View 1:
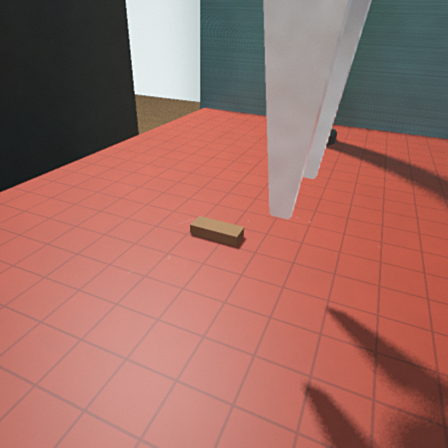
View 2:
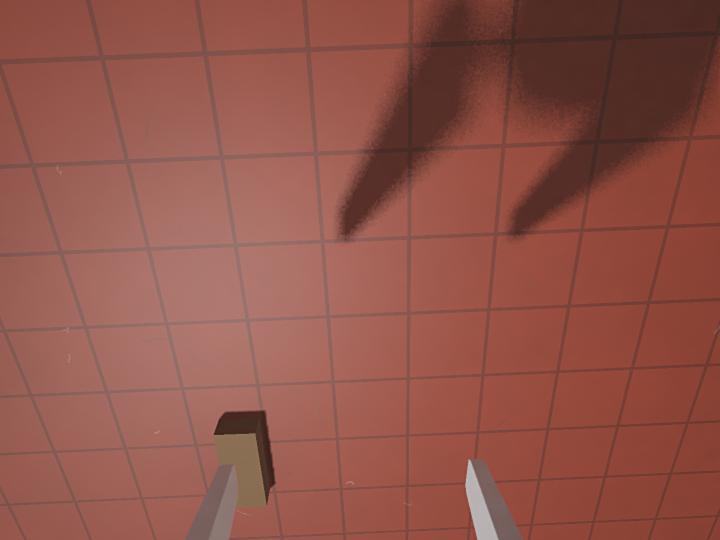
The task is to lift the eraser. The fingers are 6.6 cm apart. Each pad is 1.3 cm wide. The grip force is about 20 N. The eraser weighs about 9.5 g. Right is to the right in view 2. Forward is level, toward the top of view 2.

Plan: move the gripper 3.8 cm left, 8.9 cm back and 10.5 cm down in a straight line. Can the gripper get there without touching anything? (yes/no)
no
